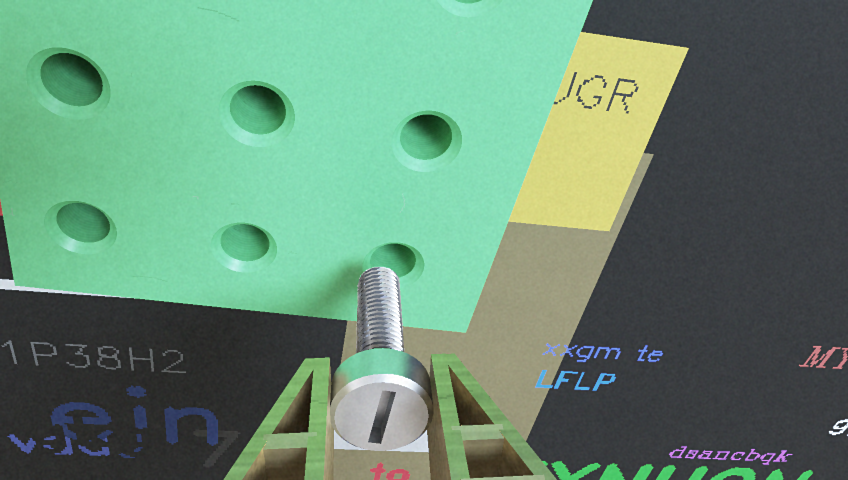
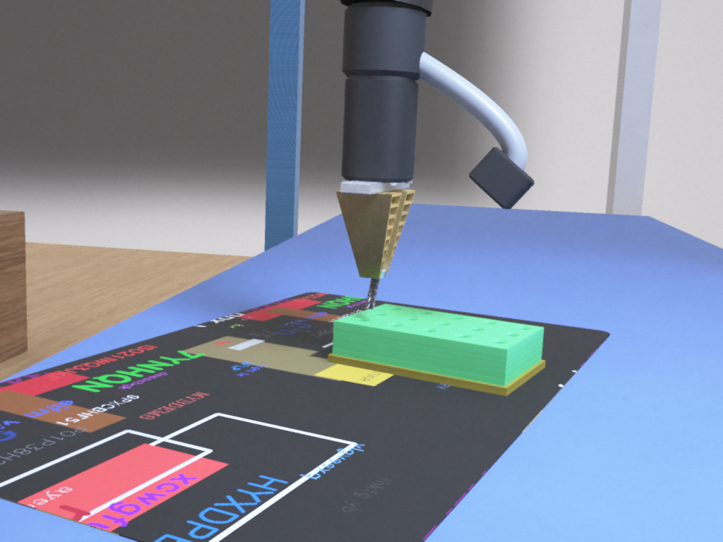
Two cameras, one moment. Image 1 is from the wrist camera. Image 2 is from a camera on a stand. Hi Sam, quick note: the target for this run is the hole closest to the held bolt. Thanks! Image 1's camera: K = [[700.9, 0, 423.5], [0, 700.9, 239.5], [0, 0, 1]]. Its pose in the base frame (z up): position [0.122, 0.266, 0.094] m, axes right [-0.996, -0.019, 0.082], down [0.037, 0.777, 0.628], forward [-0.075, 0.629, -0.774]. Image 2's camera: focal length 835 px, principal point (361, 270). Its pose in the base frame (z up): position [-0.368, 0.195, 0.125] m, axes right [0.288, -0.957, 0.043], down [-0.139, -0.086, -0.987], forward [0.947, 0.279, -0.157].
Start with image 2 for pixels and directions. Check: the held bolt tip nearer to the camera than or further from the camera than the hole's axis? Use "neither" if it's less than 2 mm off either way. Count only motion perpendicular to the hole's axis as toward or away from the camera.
neither

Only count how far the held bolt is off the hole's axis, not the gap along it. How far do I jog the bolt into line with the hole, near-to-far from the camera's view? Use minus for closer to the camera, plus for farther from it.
-1.5 mm

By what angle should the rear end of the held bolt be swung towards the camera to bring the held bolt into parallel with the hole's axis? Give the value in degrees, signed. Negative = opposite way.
-1
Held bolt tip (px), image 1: (378, 282)
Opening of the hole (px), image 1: (393, 266)
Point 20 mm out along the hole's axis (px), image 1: (400, 368)
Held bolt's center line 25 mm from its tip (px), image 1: (381, 409)
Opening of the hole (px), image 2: (363, 319)
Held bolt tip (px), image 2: (369, 308)
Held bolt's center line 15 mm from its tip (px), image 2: (374, 285)
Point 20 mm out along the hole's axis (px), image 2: (364, 287)
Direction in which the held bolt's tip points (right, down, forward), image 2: [-0.19, 0.97, 0.18]
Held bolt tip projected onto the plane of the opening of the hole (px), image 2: (368, 319)
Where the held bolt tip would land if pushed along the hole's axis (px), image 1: (377, 252)

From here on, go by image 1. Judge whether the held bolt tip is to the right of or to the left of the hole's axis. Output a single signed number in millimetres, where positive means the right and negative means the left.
-2.3
